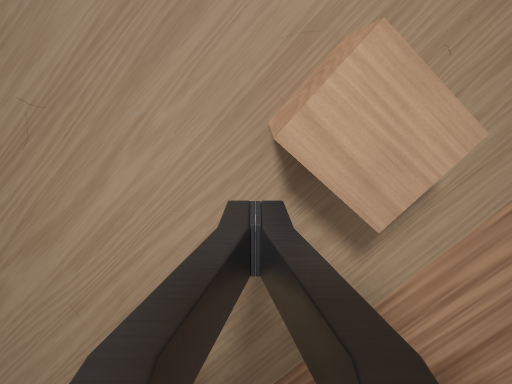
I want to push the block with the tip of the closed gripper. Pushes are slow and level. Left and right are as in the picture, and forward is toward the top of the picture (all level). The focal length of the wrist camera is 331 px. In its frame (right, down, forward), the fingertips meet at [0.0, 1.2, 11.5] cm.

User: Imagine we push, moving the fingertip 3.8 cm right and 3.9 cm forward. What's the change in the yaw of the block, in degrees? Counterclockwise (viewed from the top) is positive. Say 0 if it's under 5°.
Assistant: -26

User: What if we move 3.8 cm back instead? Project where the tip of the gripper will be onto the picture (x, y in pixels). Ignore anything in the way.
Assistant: [255, 317]

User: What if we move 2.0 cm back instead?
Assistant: [255, 276]
